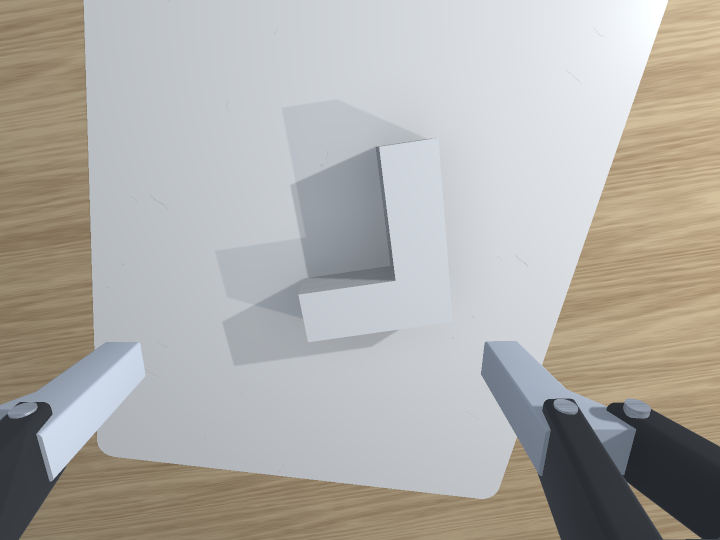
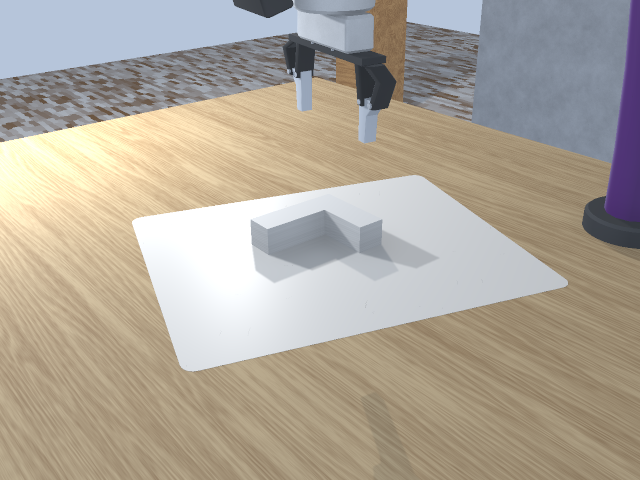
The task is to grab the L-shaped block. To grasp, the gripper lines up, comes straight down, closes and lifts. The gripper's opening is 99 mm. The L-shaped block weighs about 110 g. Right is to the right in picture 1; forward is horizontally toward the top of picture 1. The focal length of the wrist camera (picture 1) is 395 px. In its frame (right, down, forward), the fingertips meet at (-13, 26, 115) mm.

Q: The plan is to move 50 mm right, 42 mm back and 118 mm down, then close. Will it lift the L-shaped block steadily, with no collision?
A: No
